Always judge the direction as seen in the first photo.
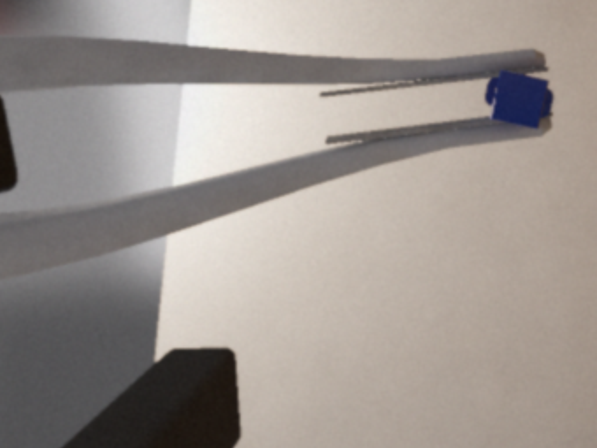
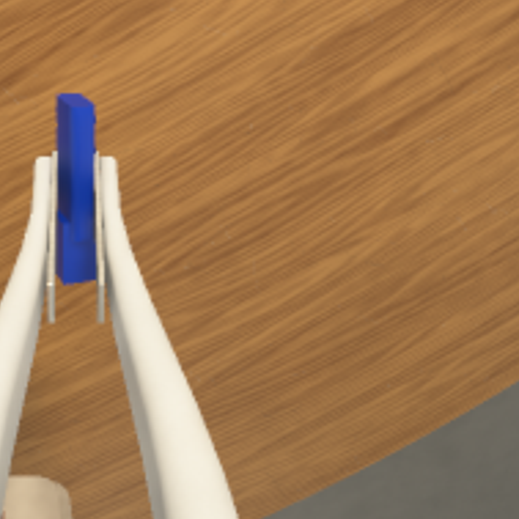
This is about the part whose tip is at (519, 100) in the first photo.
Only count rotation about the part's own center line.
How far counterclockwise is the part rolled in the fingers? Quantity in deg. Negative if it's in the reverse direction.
-19
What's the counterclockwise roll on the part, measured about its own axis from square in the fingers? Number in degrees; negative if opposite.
-19
